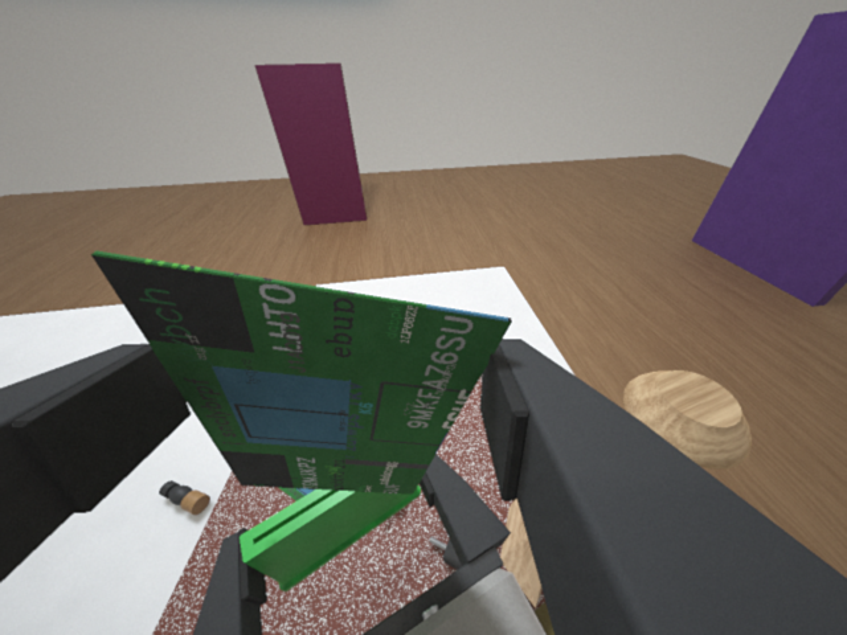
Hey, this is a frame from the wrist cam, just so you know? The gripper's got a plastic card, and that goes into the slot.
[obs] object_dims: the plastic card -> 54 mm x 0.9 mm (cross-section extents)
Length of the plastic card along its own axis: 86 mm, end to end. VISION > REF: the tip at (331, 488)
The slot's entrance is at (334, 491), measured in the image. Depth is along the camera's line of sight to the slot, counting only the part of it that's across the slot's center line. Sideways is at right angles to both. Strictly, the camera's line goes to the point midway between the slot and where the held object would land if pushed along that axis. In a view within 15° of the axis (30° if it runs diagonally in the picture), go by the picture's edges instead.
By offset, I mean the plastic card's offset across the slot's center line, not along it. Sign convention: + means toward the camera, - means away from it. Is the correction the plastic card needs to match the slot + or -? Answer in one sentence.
The correction is -.
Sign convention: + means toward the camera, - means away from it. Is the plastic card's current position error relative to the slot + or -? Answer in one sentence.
The error is +.
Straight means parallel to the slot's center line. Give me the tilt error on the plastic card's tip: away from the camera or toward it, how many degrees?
Away from the camera, 13°
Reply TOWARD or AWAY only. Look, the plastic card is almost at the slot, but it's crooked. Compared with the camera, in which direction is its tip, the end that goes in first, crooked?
AWAY
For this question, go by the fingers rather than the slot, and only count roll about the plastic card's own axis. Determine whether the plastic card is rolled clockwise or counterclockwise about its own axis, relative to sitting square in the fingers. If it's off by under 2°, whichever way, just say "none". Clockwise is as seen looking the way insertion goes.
none
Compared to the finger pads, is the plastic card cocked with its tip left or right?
Left
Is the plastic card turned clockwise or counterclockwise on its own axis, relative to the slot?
Clockwise
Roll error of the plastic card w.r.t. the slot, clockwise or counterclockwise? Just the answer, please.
Clockwise
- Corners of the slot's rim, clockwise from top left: (254, 538), (397, 449), (399, 452), (255, 543)
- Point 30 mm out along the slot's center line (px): (310, 451)
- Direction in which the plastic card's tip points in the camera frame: [-0.23, 0.69, 0.69]
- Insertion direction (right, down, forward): [0.02, 0.76, 0.65]
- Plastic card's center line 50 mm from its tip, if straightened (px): (277, 398)
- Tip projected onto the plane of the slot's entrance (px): (340, 503)
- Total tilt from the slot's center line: 15°
